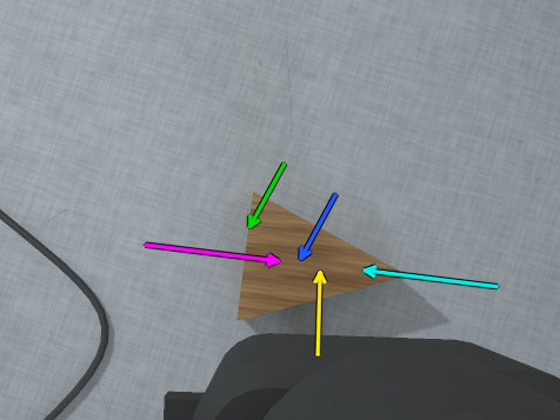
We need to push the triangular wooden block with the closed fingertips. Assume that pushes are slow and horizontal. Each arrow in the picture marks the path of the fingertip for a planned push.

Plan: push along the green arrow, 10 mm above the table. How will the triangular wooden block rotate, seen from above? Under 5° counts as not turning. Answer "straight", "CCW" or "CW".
CCW
